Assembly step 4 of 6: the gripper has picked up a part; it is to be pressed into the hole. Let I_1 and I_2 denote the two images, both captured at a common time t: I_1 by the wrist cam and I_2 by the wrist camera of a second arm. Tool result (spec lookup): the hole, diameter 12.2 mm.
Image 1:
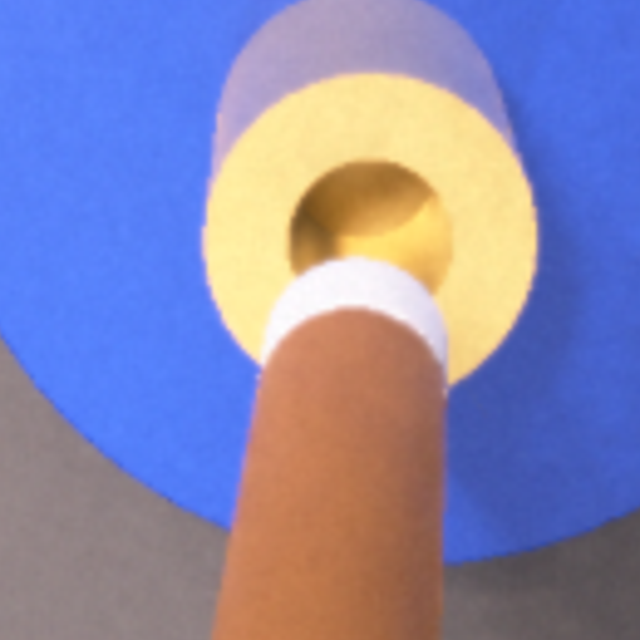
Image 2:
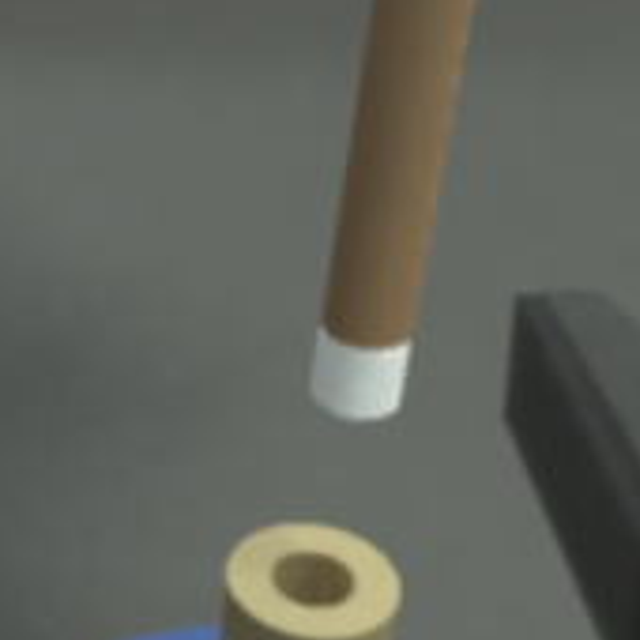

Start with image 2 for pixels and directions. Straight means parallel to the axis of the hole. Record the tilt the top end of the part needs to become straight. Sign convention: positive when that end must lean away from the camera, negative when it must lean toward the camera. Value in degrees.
-4°

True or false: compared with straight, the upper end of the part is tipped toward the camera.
False

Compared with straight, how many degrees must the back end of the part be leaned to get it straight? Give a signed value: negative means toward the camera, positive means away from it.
-4°

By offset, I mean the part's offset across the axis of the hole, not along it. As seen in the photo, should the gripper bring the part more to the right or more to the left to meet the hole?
It should bring it more to the left.

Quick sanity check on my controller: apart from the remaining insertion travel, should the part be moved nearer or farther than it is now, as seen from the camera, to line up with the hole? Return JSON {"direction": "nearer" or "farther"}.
{"direction": "nearer"}
